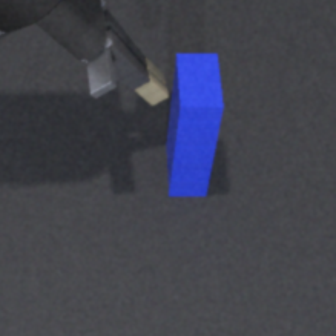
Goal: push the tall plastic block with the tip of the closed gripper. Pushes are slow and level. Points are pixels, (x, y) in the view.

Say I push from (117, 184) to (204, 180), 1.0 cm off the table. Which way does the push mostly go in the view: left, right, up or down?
right

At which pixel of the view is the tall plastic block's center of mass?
(191, 128)

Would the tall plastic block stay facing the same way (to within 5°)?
No.
